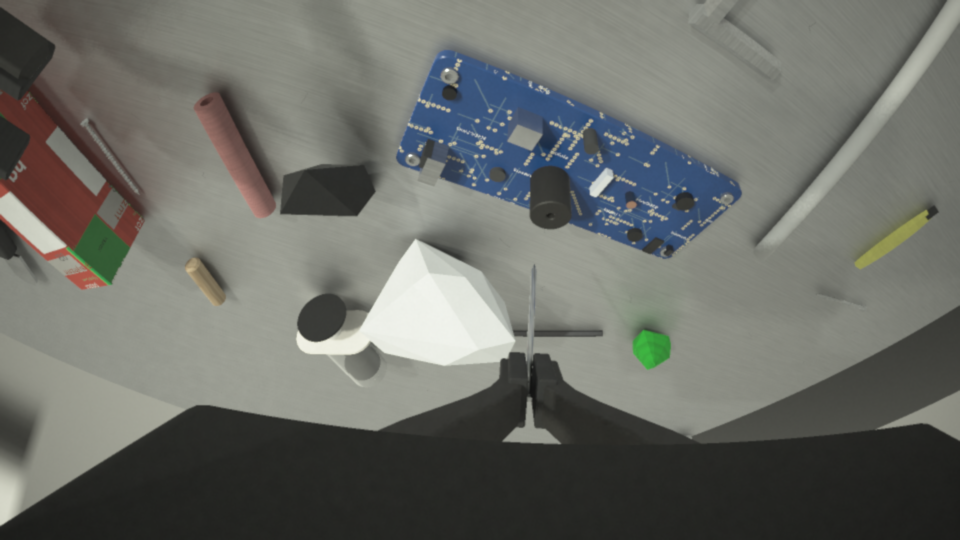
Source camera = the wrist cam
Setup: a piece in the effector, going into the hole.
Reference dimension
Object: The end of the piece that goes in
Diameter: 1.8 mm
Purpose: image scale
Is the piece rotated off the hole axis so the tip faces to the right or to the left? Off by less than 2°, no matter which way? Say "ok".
ok
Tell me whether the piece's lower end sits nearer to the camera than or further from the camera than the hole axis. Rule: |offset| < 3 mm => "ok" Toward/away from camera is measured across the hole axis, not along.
Further
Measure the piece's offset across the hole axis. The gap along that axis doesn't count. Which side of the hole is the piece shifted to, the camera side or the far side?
The far side, 9.3 mm.
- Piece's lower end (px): (534, 264)
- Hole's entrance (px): (550, 216)
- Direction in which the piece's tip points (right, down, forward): [0.10, -0.82, 0.57]
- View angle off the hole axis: 48°
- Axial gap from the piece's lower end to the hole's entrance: 11.5 mm
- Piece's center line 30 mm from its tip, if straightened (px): (532, 350)
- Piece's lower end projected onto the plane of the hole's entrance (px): (534, 235)
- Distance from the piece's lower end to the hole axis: 10.6 mm
